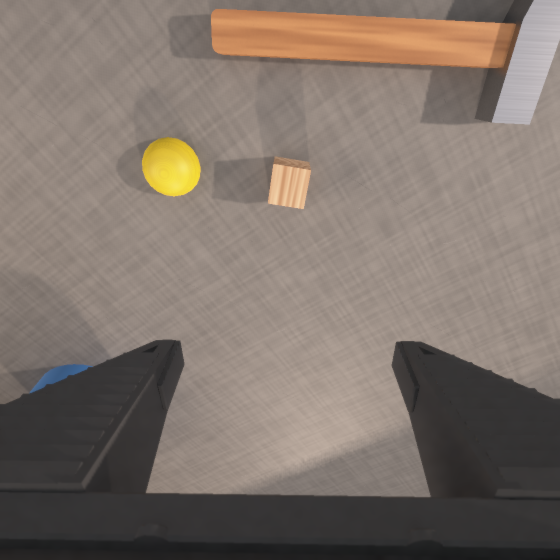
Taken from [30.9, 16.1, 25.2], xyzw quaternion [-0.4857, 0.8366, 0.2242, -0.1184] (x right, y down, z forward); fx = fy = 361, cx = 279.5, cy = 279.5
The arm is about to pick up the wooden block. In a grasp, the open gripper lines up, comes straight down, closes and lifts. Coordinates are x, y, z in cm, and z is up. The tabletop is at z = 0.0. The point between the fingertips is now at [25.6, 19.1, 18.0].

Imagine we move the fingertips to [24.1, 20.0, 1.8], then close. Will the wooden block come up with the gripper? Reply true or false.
false
